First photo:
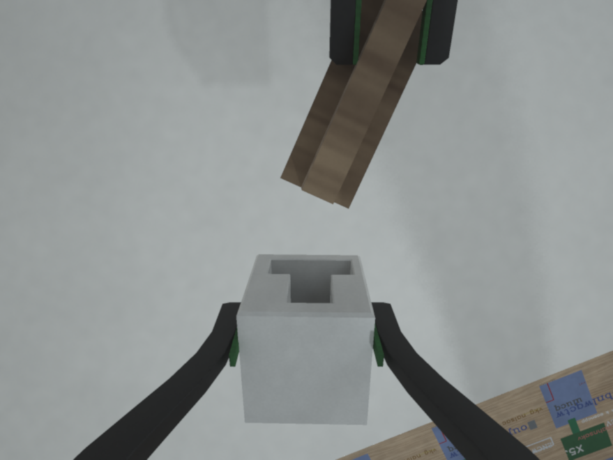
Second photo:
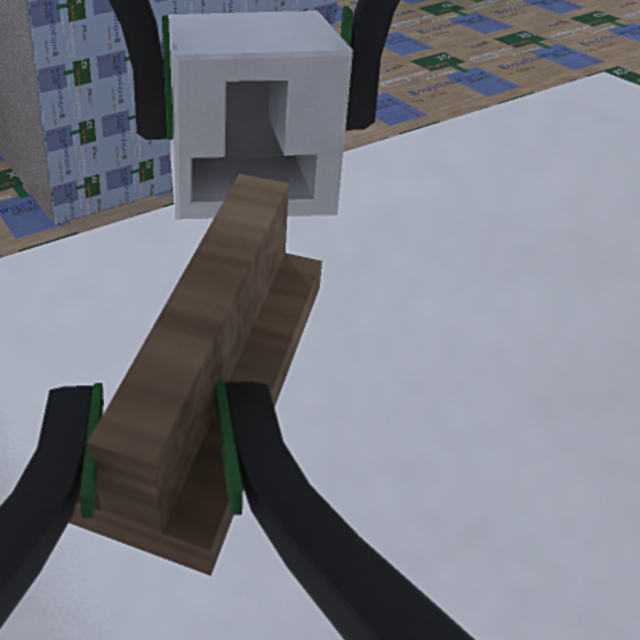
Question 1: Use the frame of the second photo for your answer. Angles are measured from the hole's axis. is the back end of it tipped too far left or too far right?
left
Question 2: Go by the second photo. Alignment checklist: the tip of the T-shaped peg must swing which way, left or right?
left
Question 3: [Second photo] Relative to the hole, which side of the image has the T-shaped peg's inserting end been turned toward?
Right
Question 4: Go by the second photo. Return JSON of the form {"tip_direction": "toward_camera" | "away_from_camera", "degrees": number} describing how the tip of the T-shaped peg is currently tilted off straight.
{"tip_direction": "toward_camera", "degrees": 5.5}
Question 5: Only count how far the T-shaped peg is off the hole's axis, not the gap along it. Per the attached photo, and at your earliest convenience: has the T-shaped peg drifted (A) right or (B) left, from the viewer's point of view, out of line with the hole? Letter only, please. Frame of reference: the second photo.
B
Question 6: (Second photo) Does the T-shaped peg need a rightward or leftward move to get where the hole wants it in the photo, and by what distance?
Rightward, 4.1 mm
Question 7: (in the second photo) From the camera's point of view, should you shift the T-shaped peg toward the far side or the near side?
The near side
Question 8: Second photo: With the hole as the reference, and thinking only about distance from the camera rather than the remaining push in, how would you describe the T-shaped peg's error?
Further from the camera than the target
